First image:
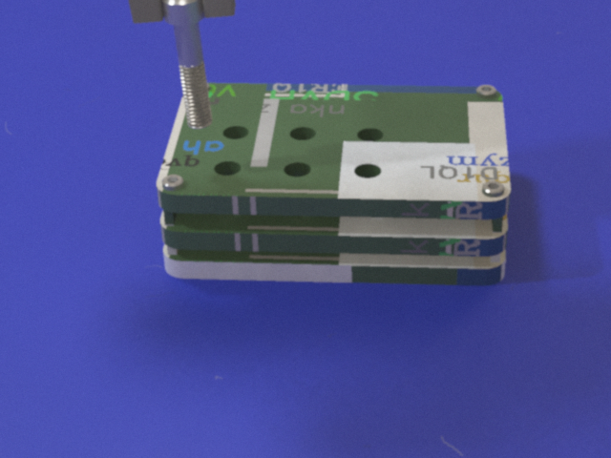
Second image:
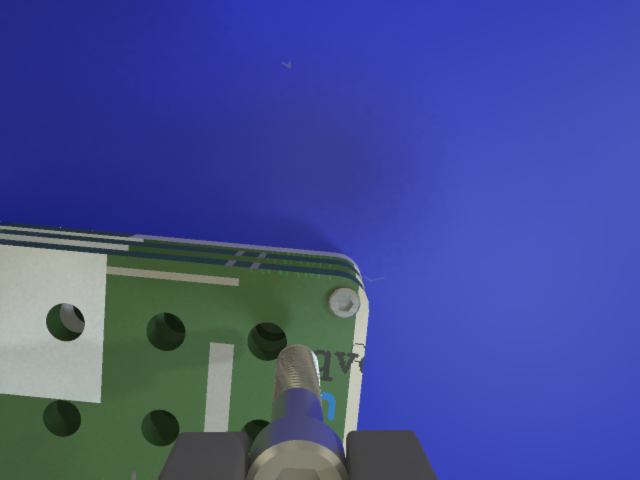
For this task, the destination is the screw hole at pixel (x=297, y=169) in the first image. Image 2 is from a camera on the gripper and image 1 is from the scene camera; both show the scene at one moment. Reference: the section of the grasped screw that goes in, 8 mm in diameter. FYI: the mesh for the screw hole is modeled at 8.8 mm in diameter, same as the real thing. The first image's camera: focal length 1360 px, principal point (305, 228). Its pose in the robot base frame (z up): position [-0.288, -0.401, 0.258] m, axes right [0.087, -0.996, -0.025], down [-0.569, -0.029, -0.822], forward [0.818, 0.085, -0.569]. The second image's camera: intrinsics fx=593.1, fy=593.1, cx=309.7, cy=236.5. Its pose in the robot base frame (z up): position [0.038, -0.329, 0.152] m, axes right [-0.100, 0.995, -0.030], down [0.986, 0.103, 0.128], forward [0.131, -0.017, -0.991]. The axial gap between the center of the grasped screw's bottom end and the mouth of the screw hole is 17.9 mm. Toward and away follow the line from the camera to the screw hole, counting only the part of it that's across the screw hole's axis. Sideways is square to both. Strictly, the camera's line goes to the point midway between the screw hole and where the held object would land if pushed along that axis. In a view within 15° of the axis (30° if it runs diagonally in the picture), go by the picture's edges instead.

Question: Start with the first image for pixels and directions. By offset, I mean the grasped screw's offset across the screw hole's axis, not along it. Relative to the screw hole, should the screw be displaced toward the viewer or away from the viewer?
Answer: Toward the viewer

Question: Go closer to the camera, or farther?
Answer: Closer.

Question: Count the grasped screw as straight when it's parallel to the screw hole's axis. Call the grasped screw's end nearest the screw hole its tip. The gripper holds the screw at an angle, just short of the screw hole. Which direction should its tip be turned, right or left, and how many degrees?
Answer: Left, 3 degrees
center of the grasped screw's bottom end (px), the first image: (200, 123)
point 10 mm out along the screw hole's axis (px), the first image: (296, 142)
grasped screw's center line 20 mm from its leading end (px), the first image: (192, 66)
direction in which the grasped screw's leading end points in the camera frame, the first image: [0.08, 0.82, 0.57]
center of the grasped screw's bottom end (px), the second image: (297, 363)
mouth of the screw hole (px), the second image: (165, 331)
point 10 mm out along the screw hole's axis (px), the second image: (152, 346)
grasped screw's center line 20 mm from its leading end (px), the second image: (297, 406)
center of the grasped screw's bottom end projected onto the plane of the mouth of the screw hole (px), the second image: (301, 335)
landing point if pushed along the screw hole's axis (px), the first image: (203, 171)
